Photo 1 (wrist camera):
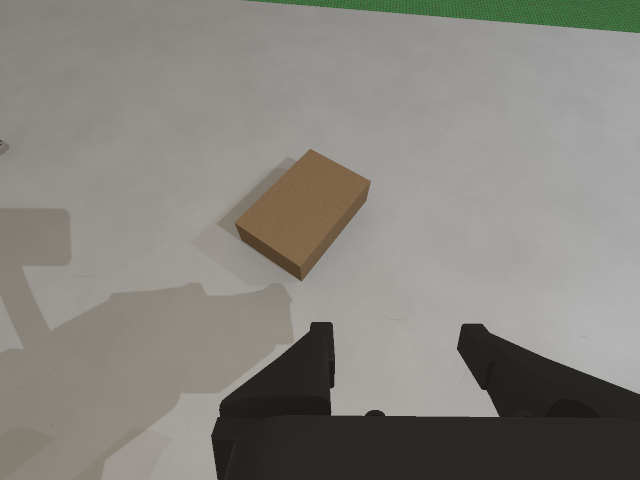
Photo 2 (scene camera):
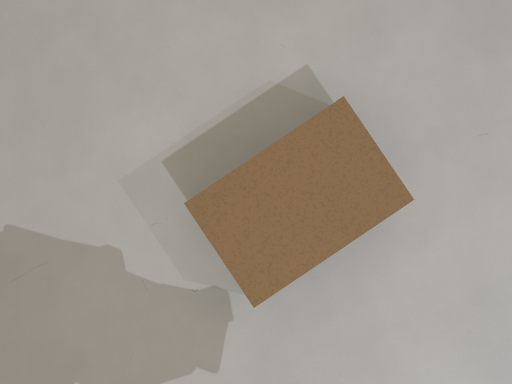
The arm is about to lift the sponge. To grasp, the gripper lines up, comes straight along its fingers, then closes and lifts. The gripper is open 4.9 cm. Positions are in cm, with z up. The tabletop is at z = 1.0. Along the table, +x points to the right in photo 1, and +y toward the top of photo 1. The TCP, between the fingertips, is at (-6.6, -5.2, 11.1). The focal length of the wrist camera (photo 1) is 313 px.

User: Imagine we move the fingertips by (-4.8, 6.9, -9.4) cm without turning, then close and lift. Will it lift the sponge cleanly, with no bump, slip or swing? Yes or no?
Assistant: No

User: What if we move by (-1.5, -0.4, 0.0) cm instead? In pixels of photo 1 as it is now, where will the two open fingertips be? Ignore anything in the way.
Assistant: (293, 347) and (422, 348)

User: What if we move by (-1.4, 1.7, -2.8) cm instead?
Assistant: (301, 313) and (401, 314)

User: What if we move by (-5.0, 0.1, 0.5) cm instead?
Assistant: (200, 330) and (331, 331)

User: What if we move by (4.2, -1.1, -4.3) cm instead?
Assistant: (413, 378) and (513, 379)
